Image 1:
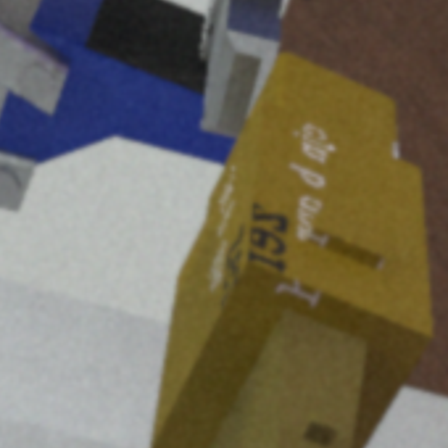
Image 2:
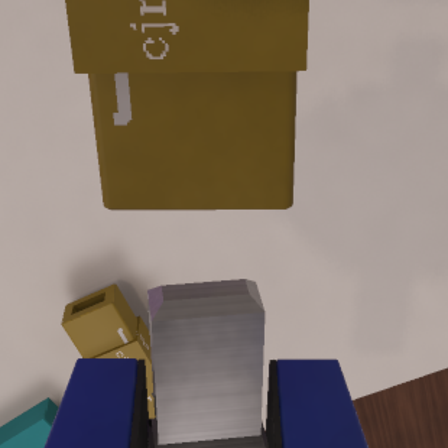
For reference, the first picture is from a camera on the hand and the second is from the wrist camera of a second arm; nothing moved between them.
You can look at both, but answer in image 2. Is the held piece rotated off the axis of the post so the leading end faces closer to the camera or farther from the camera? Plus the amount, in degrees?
Farther, 1.3°
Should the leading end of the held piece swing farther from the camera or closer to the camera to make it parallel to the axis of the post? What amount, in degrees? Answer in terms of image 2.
Closer, 1.3°
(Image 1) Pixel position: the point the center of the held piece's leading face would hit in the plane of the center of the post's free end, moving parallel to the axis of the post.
[300, 112]
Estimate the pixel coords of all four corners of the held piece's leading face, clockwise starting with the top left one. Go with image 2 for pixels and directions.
[118, 151], [290, 150], [293, 211], [102, 211]
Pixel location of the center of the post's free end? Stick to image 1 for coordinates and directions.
[239, 93]
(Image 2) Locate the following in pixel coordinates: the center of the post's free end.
[205, 289]
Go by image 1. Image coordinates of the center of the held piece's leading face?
[299, 153]
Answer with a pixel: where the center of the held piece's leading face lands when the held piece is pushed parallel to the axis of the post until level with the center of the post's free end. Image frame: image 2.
[202, 254]
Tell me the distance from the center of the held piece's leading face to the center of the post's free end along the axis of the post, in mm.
9.7 mm
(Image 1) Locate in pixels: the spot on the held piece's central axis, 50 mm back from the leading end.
[285, 420]
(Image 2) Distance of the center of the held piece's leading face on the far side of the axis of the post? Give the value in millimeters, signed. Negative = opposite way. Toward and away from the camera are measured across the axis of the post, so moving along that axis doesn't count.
7.2
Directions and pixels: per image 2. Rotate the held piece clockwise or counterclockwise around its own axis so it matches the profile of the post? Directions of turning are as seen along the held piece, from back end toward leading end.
Counterclockwise
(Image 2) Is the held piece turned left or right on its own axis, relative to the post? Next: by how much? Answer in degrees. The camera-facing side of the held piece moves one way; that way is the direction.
Left, 10.2°
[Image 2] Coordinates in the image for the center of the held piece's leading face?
[200, 179]
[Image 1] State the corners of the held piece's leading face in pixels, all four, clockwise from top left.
[281, 47], [398, 100], [316, 250], [205, 204]
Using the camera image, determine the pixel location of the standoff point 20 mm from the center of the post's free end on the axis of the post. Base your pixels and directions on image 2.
[202, 117]
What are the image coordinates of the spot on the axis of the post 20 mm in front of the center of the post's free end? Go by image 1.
[231, 180]
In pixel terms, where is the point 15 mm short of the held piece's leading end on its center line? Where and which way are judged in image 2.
[195, 44]
